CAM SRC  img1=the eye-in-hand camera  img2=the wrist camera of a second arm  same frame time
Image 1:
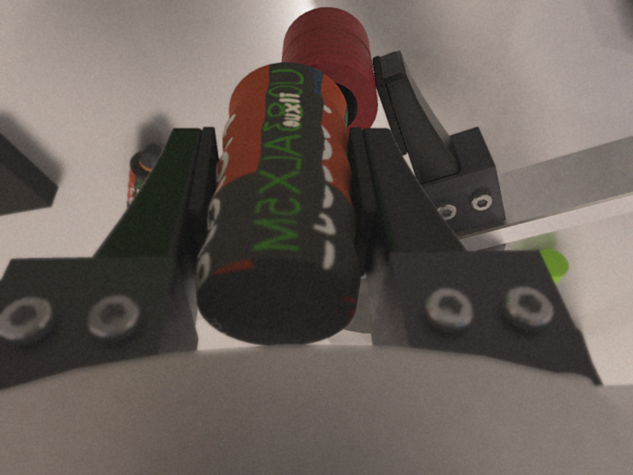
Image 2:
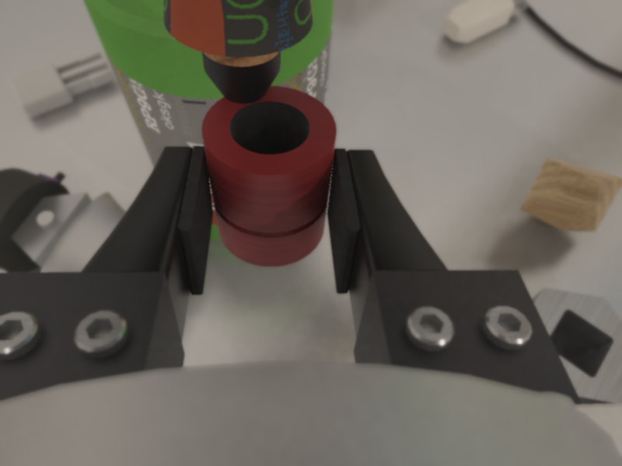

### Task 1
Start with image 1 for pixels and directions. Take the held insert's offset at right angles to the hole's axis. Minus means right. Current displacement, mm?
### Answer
7 mm

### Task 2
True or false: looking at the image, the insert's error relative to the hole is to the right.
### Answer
False

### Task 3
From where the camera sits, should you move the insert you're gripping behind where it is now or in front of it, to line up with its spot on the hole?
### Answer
Behind
